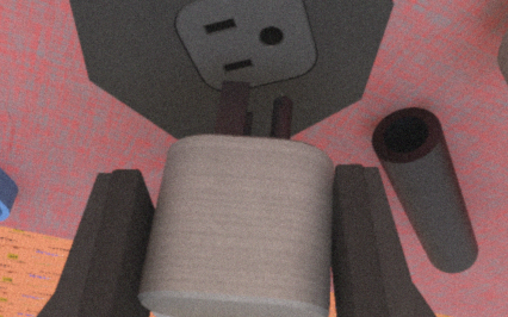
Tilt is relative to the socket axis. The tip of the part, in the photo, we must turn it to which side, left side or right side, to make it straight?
left
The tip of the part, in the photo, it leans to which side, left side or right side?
right
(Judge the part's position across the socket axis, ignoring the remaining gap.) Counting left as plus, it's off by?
-2.8 mm
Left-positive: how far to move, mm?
2.8 mm
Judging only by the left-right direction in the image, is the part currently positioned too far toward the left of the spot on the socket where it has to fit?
No
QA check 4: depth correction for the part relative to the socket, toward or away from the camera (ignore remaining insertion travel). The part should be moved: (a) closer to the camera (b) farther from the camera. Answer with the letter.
a
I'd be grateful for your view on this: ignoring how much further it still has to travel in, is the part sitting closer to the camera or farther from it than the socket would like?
farther
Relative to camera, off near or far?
Far
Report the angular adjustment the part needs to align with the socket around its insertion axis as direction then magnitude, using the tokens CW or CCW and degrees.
CCW 16
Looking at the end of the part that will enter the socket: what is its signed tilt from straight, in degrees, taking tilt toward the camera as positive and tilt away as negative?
12°
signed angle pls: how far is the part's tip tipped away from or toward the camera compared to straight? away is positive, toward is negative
-12°
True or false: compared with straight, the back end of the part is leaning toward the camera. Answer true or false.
false
